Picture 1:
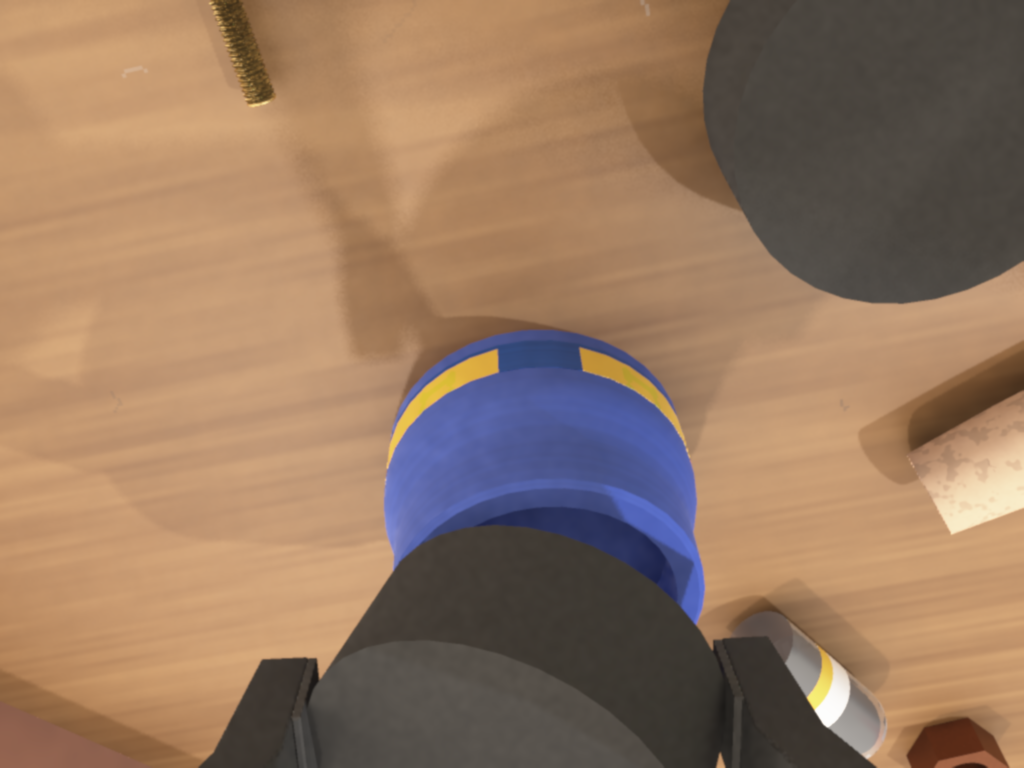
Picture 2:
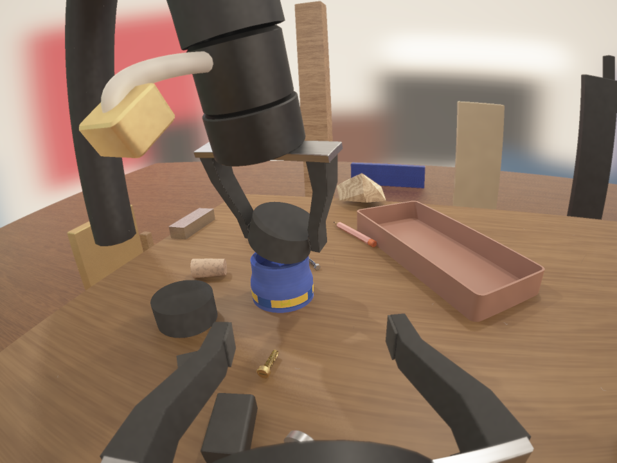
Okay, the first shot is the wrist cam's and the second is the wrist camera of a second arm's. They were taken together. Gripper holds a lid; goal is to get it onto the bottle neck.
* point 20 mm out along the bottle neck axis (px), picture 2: (277, 235)
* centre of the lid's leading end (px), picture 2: (279, 242)

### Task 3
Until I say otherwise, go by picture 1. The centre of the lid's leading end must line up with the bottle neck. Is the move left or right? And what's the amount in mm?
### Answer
right, 1.4 mm

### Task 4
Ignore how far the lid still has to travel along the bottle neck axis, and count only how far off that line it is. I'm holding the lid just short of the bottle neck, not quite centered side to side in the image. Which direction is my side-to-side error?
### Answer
Leftward.
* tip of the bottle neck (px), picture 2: (279, 255)
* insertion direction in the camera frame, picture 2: [0.05, 0.92, 0.38]
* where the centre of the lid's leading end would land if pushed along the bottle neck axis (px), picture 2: (280, 255)
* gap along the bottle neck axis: 13.4 mm
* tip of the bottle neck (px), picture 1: (548, 606)

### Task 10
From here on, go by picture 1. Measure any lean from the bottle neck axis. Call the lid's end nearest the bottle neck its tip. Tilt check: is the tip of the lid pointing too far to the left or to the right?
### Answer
right

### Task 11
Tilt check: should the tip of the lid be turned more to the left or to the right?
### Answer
left
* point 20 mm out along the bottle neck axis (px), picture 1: (556, 701)
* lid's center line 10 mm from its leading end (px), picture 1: (524, 718)
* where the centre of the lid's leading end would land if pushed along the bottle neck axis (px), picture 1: (540, 609)

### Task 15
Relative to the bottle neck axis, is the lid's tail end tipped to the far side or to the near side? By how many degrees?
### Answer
near side, 2.7°

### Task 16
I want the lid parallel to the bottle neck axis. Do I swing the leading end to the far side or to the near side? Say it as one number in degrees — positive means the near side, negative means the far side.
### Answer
2.7
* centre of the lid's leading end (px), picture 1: (544, 670)

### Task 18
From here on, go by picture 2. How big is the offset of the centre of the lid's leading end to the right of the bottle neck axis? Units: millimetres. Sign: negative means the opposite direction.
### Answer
1.4

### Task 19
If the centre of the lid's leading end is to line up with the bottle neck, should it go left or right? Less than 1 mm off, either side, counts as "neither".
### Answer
left

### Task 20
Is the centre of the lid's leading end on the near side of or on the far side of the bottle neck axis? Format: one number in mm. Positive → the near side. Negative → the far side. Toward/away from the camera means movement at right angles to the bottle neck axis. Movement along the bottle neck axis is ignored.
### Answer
0.4
